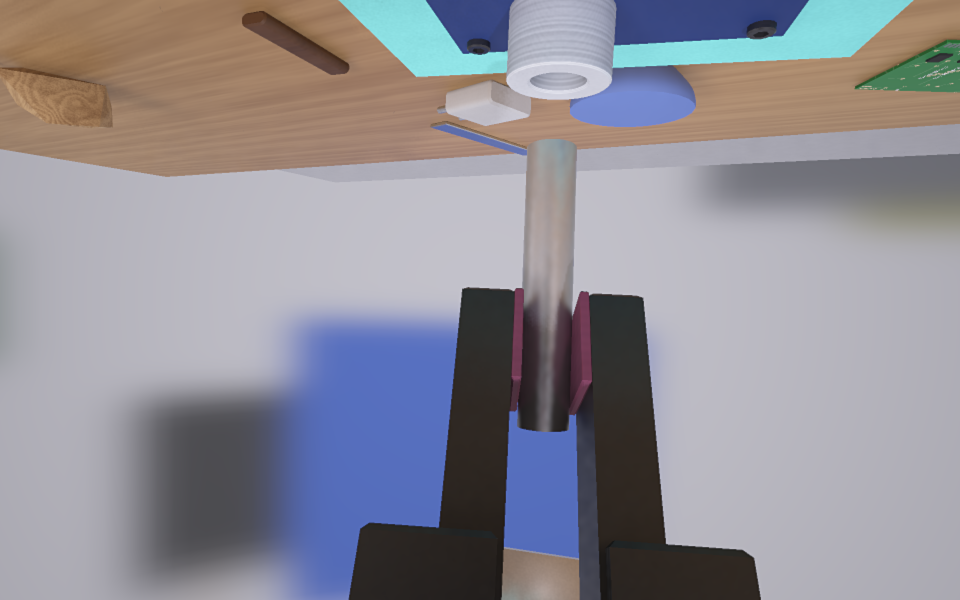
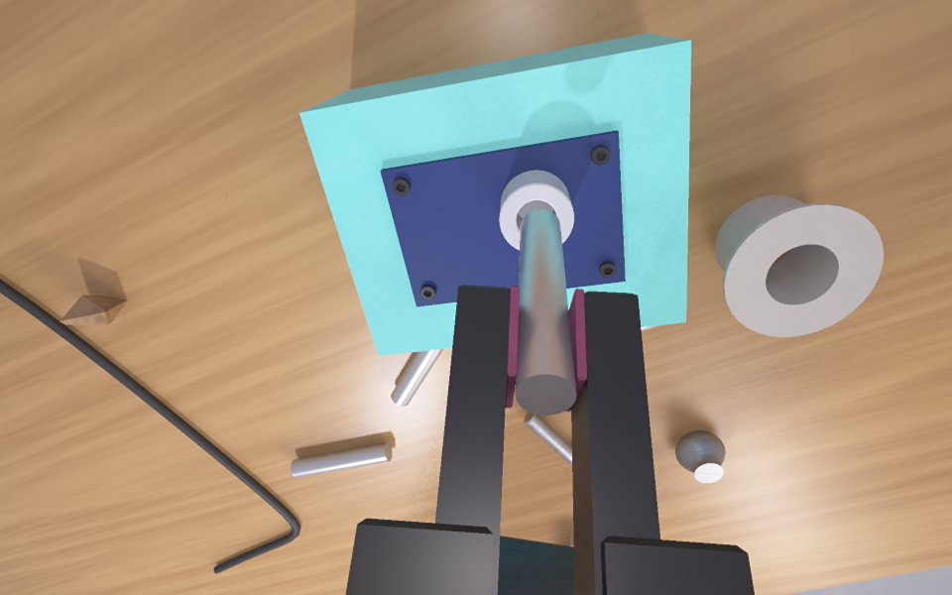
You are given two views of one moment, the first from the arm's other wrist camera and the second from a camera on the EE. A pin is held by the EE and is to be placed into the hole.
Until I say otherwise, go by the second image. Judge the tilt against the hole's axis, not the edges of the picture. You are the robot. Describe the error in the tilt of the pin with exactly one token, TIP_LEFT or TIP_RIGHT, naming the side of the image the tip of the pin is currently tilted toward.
TIP_RIGHT
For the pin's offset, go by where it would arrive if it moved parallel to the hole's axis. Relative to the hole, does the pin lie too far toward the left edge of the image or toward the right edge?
It lies too far toward the right edge.
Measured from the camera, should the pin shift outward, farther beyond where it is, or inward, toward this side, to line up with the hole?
Outward
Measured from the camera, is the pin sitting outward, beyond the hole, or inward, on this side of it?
Inward
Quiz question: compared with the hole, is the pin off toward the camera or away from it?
Toward it
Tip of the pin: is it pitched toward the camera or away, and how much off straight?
Toward, 8°
